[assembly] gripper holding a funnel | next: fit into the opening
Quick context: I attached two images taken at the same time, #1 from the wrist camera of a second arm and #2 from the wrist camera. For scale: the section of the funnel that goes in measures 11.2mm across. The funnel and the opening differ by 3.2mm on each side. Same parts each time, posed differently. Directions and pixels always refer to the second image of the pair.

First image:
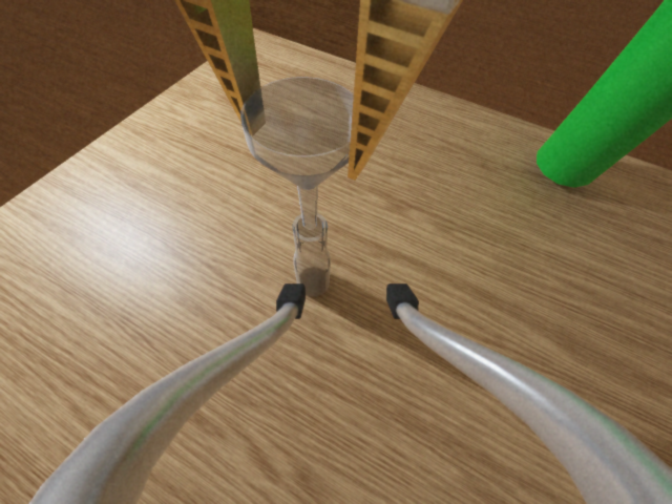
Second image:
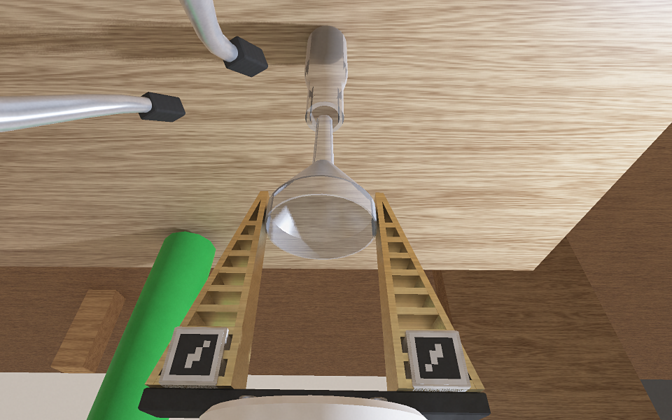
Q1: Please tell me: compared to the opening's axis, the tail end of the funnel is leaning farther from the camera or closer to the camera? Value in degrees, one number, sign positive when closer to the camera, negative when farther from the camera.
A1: 0.0
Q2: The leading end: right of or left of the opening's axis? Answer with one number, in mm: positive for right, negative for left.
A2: 0
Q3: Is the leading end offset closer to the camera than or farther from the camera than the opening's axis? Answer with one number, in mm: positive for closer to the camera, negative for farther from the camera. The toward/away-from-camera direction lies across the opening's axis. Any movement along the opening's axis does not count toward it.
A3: 0
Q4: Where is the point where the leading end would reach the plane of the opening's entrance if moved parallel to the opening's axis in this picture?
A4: (324, 118)

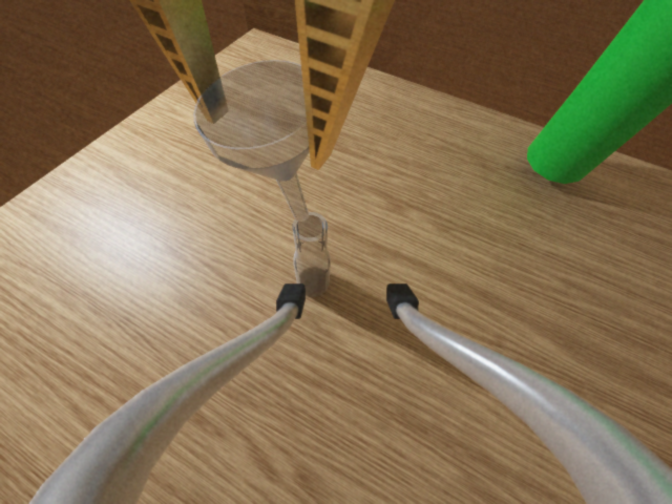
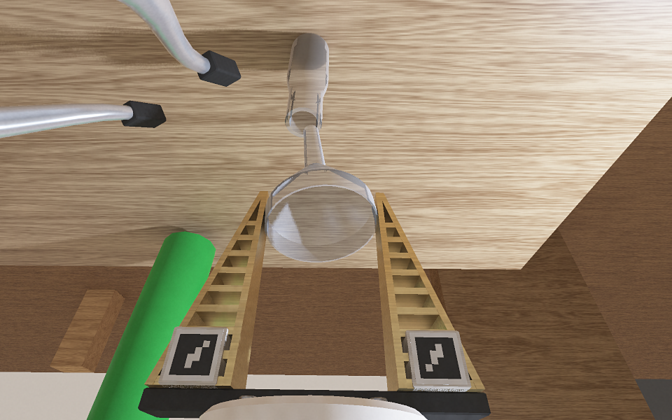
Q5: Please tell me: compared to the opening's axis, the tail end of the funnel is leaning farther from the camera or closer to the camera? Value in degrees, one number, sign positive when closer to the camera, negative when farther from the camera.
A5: 7.4
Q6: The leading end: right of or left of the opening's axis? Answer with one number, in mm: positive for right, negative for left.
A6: 5
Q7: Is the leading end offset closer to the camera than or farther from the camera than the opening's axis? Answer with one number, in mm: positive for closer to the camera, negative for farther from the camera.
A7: 2
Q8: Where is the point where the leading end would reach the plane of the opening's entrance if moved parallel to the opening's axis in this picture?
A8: (311, 121)

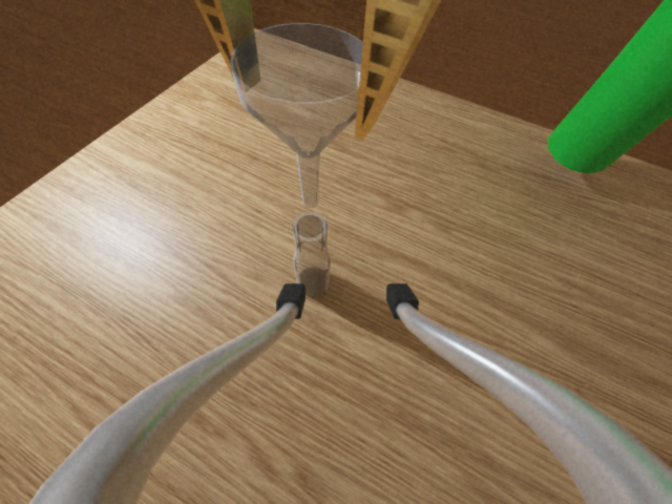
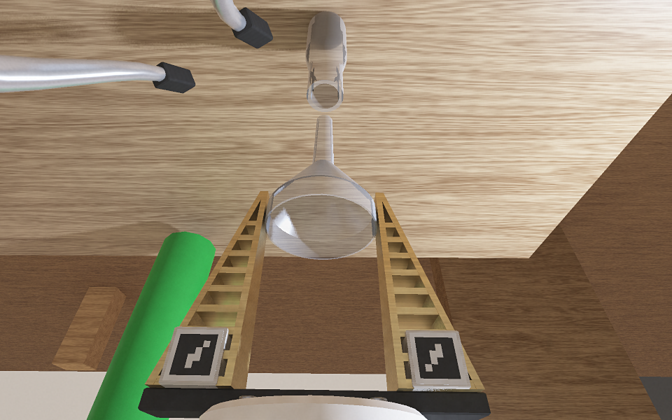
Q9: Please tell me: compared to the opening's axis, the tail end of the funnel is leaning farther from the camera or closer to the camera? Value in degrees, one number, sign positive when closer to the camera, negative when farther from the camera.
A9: 0.0
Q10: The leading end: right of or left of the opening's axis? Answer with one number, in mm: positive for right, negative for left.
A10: 0
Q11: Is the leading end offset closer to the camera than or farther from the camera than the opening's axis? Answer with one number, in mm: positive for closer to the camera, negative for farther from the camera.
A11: -2
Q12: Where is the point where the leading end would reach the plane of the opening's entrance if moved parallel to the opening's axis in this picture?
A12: (325, 99)

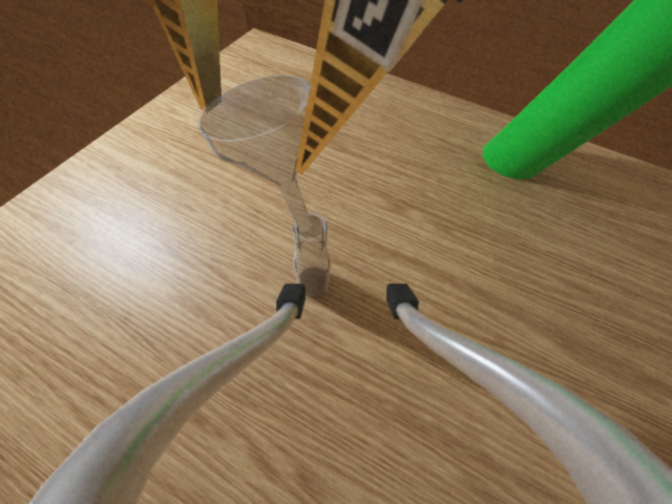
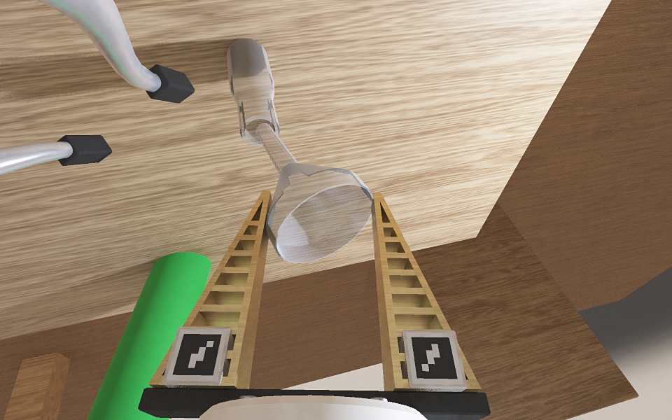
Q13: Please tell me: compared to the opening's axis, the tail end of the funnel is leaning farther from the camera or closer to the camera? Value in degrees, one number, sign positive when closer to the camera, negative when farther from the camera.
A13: 0.6
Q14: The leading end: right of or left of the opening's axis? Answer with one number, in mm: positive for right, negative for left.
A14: 2
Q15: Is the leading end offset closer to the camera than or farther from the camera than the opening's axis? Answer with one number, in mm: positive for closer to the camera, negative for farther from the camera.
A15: 3
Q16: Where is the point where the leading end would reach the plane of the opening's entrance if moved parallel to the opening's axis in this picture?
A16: (262, 126)

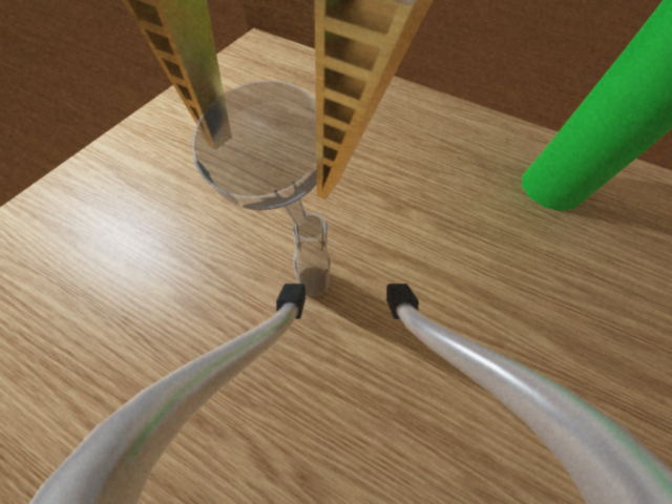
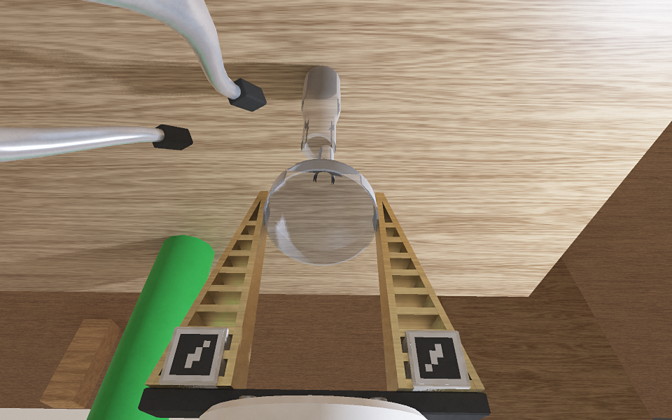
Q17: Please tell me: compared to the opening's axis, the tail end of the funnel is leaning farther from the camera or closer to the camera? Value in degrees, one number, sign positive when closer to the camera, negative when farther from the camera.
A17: 14.7
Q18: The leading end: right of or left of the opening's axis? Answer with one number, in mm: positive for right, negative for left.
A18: 5
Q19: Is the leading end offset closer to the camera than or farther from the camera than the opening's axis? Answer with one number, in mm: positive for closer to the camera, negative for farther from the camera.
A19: 3
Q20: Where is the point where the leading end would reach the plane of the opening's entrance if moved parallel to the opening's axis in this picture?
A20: (326, 144)
